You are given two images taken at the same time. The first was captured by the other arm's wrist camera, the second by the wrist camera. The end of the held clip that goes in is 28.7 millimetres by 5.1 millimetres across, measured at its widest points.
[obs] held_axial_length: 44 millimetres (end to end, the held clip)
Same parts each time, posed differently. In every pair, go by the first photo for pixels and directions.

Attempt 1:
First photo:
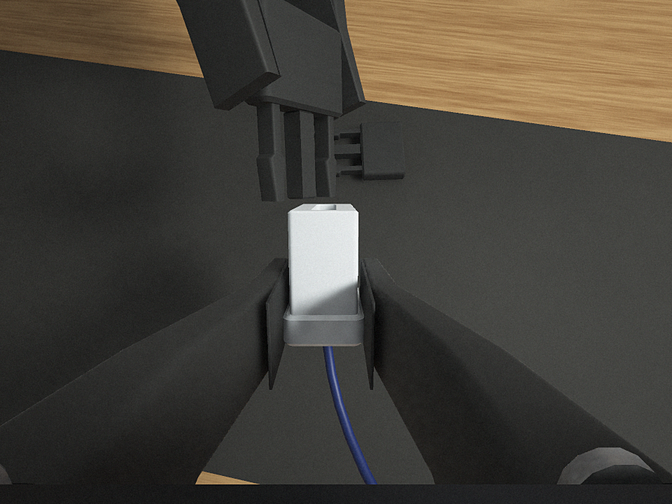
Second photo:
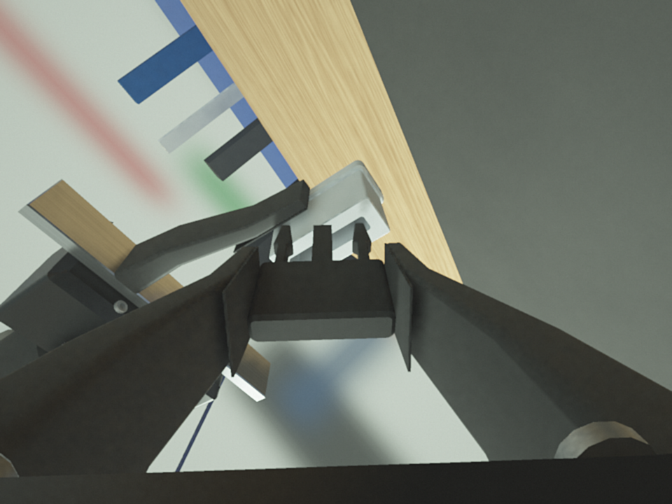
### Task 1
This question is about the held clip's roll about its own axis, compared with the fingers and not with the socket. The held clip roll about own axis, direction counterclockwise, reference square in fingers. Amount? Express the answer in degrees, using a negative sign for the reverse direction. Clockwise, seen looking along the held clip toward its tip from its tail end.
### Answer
0

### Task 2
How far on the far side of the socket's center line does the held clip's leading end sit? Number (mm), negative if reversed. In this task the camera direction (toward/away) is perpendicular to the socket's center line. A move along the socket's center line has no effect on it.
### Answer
+2

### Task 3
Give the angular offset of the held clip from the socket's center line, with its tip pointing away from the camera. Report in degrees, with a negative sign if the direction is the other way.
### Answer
+1
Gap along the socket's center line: 2 mm

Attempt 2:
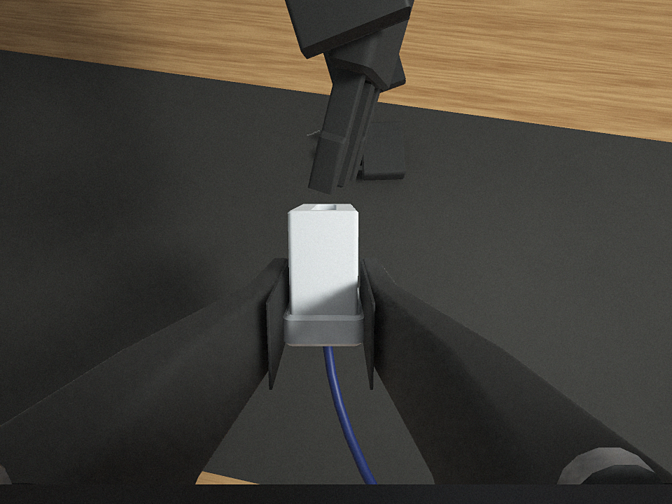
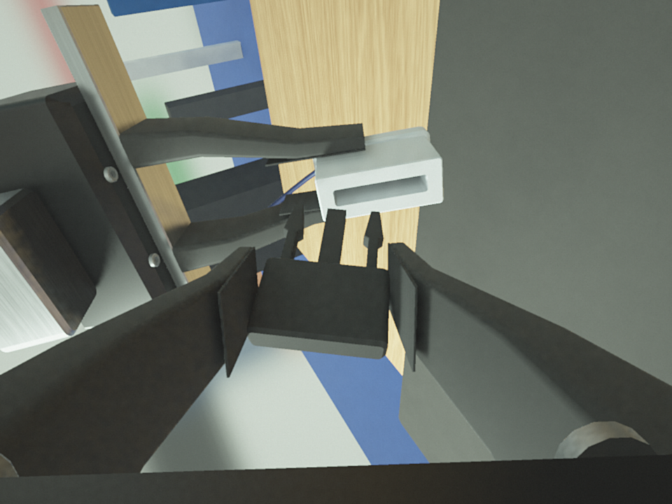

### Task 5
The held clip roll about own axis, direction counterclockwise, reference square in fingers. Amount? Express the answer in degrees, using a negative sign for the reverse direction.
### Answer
-2

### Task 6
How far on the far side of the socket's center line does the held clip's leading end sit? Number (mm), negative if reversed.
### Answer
-14

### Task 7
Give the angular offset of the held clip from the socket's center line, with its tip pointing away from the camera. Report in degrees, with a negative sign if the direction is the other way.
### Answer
+11
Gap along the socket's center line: 6 mm

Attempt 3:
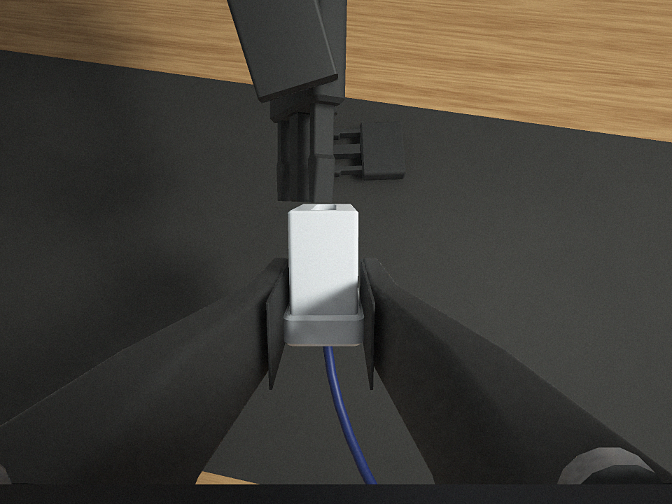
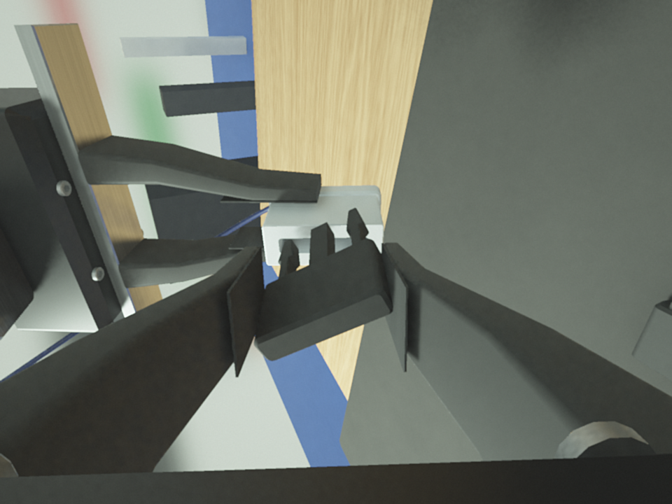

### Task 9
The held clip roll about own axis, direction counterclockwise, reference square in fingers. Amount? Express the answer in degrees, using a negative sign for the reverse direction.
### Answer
+27

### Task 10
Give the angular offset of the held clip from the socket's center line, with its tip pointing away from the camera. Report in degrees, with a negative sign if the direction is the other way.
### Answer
-1
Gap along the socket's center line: 1 mm
